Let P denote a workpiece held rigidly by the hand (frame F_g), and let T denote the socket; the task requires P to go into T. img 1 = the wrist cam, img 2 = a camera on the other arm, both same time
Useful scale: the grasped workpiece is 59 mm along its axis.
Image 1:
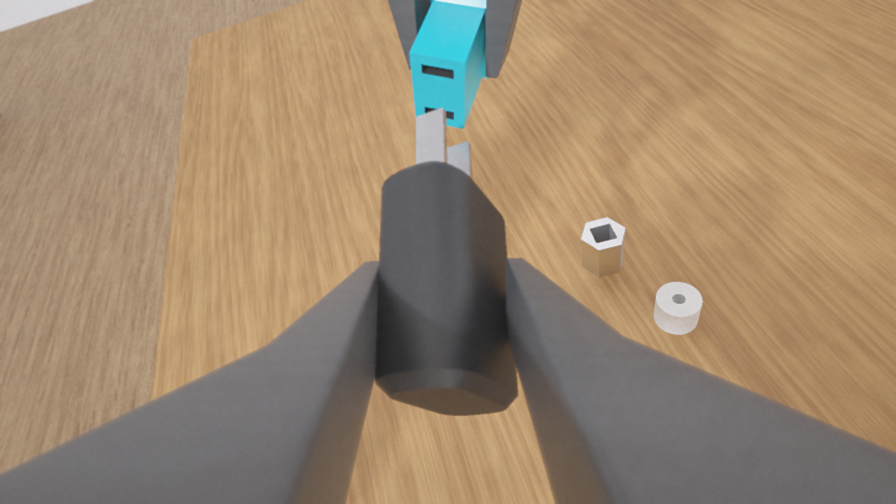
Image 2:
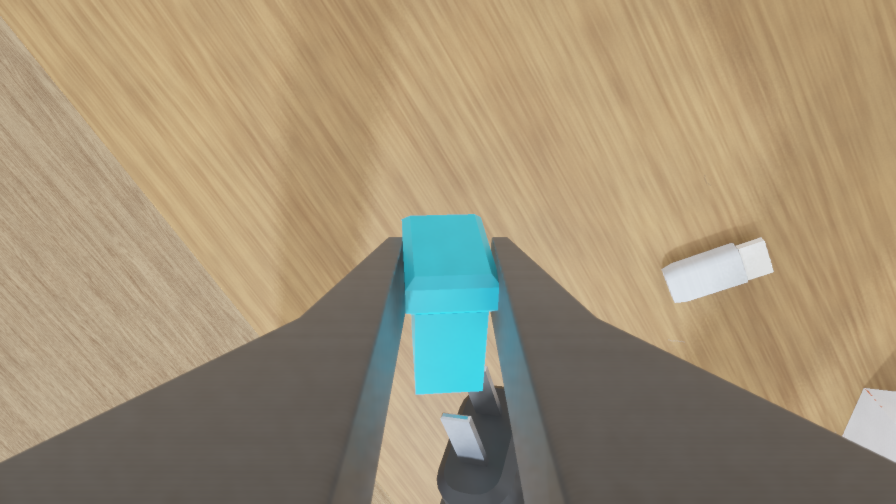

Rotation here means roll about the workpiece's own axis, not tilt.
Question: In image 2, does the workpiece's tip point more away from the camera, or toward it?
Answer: toward
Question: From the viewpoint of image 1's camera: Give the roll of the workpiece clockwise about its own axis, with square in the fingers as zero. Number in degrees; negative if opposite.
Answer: -26
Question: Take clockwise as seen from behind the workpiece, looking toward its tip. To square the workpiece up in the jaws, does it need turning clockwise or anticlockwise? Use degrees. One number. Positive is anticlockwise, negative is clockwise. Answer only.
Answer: -26
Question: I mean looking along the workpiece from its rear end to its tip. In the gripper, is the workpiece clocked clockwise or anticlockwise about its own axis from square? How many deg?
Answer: anticlockwise, 26°
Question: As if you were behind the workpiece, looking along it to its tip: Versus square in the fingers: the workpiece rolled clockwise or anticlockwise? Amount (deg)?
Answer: anticlockwise, 26°
